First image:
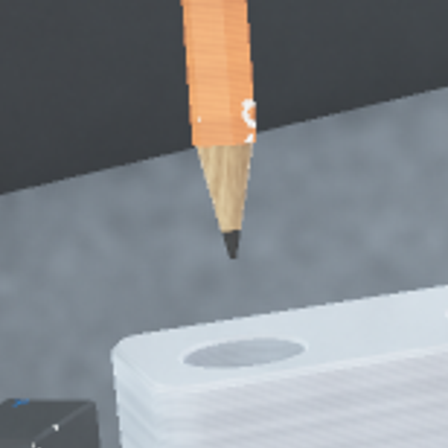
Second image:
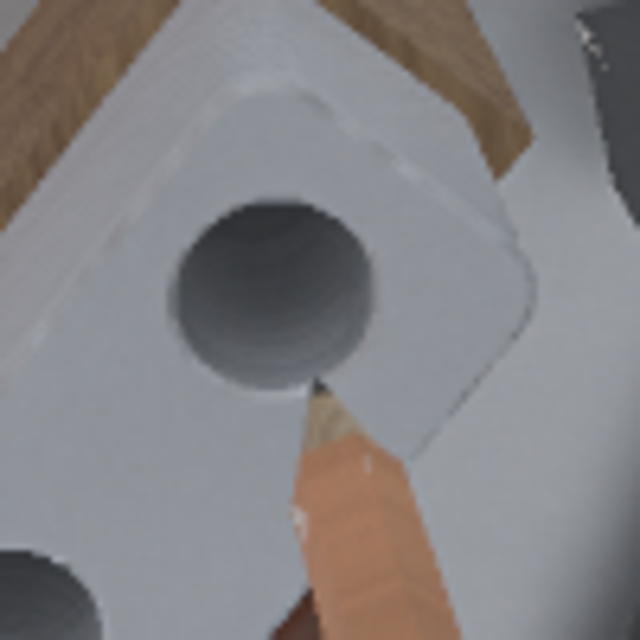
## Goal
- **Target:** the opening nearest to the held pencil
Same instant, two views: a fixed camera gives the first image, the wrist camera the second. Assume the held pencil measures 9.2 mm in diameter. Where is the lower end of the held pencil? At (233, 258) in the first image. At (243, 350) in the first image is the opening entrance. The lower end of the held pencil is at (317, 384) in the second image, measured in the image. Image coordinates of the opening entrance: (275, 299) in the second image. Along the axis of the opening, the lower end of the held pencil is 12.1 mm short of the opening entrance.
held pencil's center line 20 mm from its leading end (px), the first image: (222, 113)
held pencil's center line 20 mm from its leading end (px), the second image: (355, 513)
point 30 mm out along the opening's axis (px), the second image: (302, 438)
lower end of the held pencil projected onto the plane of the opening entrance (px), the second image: (305, 331)
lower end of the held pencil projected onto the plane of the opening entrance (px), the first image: (241, 343)
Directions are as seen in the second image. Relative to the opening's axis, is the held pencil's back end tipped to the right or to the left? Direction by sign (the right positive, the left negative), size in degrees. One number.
2
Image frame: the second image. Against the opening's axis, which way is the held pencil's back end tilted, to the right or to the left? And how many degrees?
2° right
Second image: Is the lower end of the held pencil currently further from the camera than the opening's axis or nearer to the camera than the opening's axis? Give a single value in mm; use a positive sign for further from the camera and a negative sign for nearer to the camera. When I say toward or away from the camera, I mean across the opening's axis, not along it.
3
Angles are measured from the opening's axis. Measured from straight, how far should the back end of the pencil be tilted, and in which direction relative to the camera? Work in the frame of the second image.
8°, toward the camera
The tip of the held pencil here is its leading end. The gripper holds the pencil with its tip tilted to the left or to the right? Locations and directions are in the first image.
The tip is tilted to the left.
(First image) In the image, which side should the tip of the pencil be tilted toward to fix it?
Right
